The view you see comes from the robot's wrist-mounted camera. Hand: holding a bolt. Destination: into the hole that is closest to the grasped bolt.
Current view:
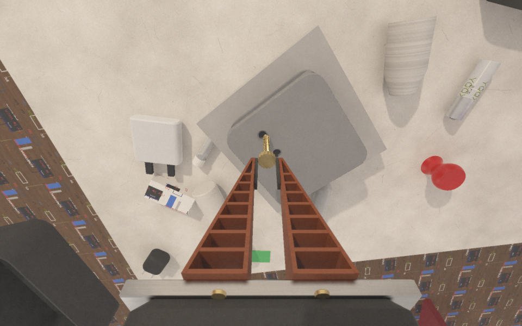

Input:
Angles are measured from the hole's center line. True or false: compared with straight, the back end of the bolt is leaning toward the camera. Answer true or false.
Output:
false
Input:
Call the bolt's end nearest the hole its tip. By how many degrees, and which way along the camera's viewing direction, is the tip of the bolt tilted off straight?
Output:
7.9° toward the camera
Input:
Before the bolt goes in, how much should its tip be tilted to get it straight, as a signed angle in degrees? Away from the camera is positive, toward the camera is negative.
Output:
+7.9°
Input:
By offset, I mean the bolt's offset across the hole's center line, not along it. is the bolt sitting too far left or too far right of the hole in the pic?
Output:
too far right
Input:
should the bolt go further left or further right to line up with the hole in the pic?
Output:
further left
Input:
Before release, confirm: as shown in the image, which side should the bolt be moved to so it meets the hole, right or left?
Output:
Left
